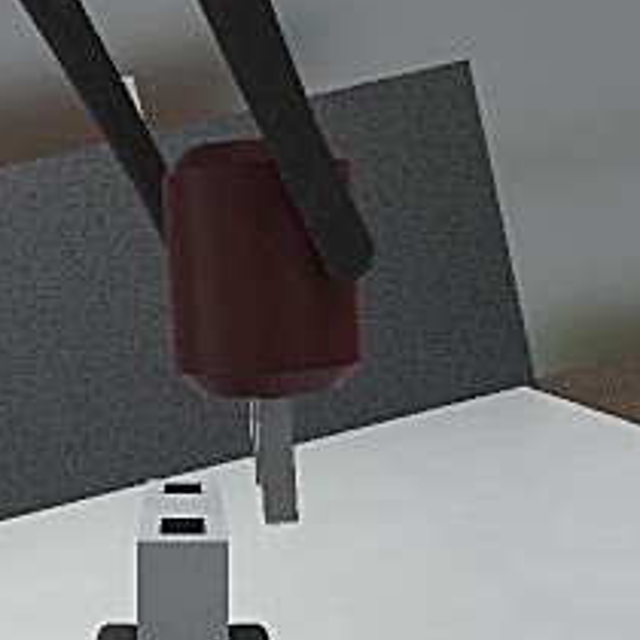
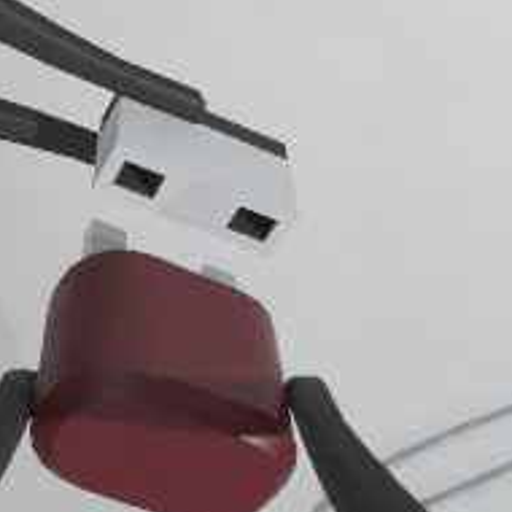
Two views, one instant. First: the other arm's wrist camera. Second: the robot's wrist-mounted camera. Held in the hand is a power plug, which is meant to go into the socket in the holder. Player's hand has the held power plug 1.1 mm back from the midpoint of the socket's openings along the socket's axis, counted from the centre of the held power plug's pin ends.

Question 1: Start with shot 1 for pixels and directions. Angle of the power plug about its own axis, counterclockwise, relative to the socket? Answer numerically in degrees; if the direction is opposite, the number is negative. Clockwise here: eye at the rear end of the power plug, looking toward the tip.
-2

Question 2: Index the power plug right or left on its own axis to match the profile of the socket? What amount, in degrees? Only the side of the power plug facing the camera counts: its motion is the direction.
right, 2°

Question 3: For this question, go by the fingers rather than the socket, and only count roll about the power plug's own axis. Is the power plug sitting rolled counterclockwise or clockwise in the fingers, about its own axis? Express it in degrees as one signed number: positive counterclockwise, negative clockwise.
-26

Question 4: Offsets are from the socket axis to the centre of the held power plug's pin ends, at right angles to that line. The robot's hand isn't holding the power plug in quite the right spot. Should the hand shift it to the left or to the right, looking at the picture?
It should shift it to the left.

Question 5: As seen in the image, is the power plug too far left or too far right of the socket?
Too far right

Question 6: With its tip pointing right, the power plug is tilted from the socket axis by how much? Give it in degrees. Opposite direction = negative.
4

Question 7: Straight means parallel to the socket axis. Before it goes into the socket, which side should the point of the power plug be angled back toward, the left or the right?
It should be angled back toward the left.
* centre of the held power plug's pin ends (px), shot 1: [274, 499]
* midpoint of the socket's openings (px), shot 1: [182, 505]
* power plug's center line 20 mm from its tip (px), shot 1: [264, 349]
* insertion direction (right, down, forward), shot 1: [0.00, 1.00, 0.03]
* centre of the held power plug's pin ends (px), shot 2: [161, 253]
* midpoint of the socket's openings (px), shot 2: [196, 202]
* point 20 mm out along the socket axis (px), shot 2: [198, 282]
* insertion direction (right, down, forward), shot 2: [-0.01, -0.50, 0.87]
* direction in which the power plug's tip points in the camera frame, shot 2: [-0.04, -0.44, 0.90]
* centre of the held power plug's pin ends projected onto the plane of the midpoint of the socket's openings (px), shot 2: [161, 249]
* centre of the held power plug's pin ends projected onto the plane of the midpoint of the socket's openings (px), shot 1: [274, 507]

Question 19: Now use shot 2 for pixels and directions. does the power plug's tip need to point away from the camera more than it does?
no

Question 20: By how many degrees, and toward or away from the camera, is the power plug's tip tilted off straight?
4 degrees, away from the camera.
